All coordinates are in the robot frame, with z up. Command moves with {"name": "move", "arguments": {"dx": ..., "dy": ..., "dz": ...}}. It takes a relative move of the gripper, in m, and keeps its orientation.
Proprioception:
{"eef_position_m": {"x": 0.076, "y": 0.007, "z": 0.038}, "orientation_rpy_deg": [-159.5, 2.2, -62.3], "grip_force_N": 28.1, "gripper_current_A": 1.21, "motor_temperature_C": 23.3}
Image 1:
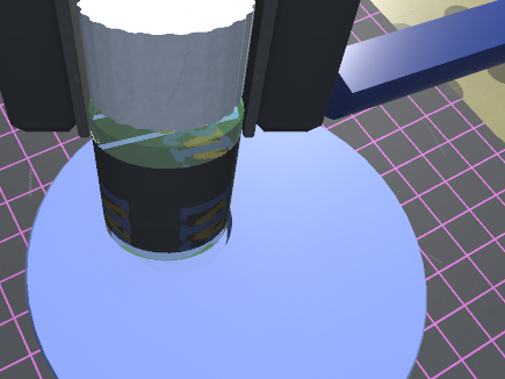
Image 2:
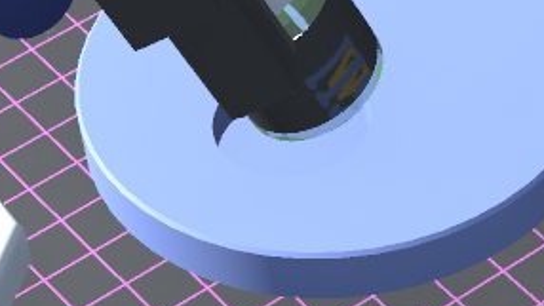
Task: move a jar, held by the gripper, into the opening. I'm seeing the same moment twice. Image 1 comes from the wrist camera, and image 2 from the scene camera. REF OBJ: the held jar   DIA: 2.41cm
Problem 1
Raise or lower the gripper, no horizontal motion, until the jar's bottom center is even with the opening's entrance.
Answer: {"name": "move", "arguments": {"dx": 0.000, "dy": 0.000, "dz": -0.008}}

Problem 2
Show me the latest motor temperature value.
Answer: 23.3 C
